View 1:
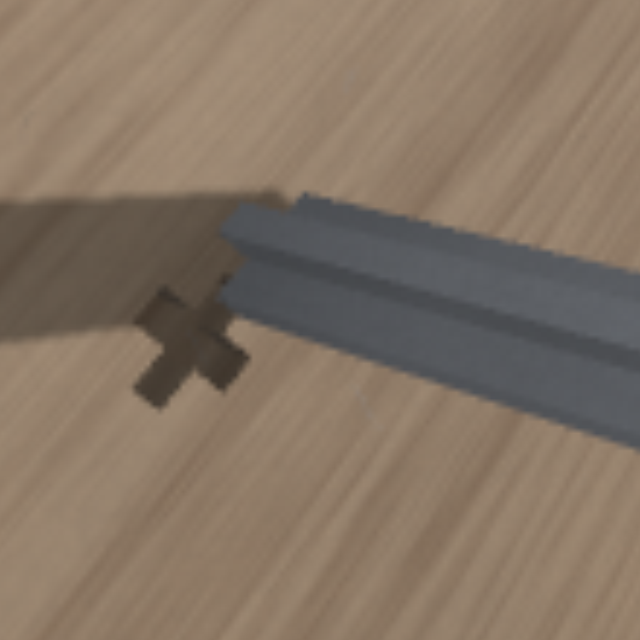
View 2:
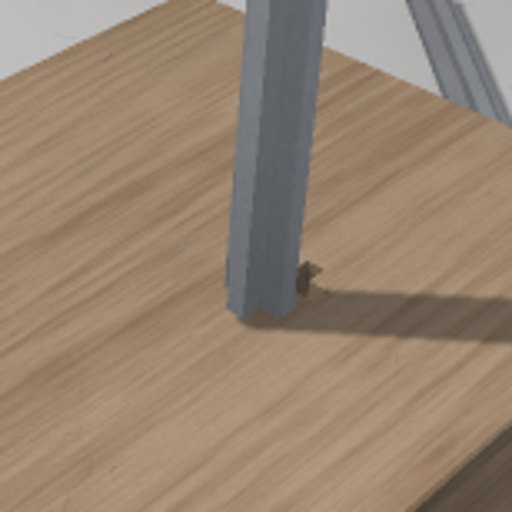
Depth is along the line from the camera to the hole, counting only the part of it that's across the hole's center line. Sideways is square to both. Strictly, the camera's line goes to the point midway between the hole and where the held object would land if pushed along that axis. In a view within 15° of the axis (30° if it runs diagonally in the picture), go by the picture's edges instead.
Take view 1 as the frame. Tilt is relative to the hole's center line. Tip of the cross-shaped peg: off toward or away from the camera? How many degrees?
Away, 2.6°
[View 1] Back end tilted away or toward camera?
toward
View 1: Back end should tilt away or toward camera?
away
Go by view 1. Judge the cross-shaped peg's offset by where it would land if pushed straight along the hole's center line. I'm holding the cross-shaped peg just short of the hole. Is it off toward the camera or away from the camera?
It's off away from the camera.
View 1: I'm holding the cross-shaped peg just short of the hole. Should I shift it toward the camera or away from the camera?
I should shift it toward the camera.
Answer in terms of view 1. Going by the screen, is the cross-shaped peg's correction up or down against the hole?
The correction is down on the screen.
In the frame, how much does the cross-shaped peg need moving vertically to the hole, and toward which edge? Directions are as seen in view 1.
6.6 mm, toward the bottom edge
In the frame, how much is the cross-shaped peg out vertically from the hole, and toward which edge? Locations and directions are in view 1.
6.6 mm, toward the top edge
